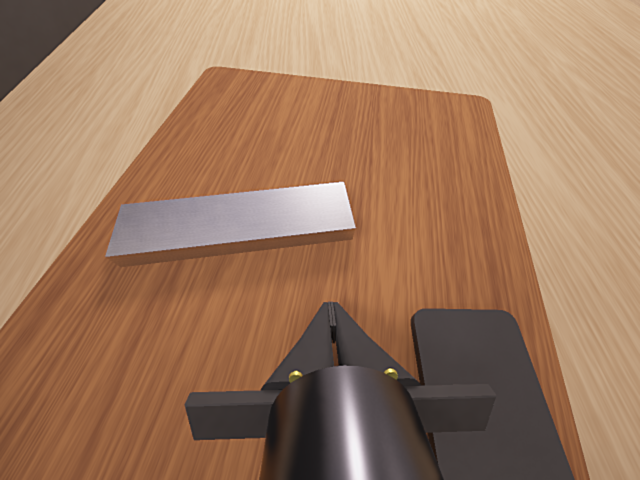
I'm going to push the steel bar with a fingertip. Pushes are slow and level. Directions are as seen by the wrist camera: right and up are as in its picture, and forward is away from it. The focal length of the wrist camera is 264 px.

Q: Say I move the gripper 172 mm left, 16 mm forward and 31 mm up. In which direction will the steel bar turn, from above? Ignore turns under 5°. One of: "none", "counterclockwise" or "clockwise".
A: none

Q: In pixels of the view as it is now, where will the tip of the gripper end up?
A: (82, 258)
